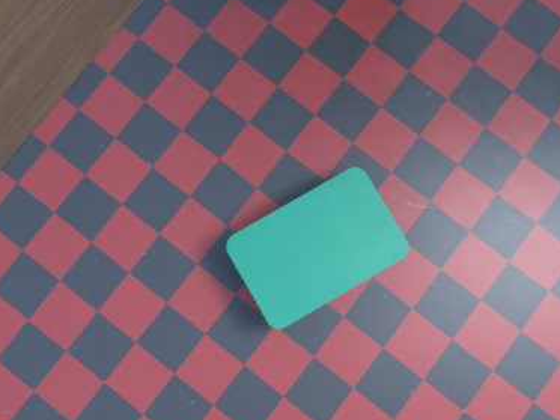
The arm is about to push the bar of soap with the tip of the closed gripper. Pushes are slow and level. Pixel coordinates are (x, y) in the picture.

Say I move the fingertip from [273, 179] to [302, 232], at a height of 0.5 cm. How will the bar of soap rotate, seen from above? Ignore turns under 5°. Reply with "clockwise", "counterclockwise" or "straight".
straight
